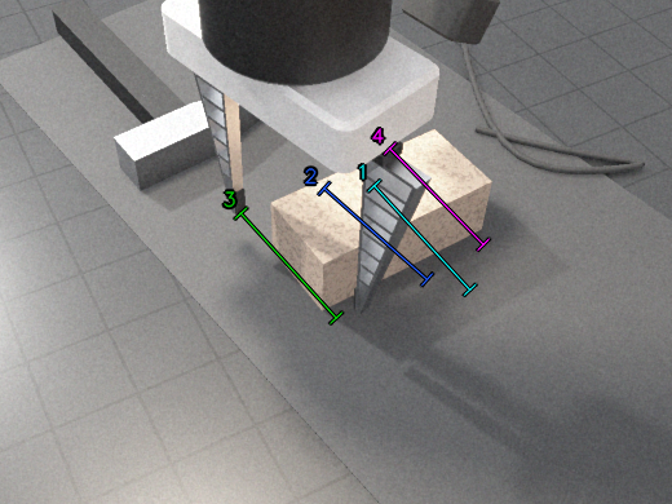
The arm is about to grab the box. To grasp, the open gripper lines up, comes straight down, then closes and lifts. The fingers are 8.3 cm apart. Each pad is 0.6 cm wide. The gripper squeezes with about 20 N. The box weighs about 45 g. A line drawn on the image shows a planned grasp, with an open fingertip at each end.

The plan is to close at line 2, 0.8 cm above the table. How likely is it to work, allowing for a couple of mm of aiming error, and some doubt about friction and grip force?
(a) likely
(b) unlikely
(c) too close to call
a
